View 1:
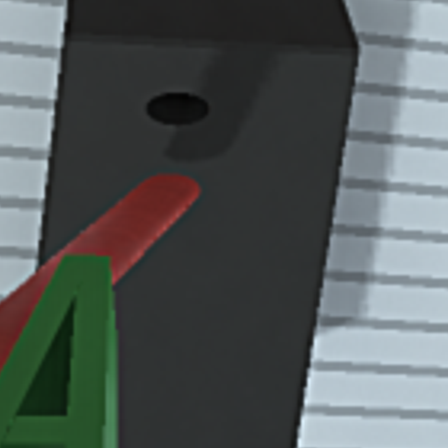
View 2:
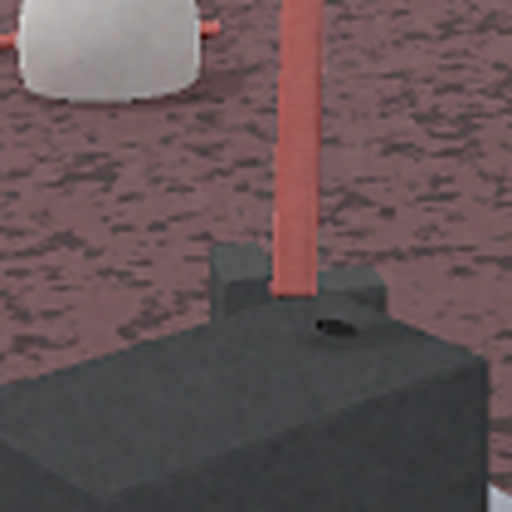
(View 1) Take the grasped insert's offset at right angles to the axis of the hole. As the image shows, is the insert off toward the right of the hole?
No
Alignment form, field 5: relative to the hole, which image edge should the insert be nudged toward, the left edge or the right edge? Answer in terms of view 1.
Right edge
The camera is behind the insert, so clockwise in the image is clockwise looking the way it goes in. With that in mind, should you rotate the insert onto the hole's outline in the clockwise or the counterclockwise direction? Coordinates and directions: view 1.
Rotate it in the clockwise direction.
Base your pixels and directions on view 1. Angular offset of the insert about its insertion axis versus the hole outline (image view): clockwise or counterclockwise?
counterclockwise
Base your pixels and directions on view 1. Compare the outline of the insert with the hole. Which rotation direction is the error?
Counterclockwise
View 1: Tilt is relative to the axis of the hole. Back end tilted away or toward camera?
toward
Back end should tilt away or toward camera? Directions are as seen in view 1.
away
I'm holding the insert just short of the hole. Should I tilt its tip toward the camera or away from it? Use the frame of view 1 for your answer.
Toward the camera.
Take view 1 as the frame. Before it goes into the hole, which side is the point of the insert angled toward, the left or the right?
It's angled toward the right.
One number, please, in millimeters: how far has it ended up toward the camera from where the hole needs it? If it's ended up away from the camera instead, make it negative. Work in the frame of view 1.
-8 mm
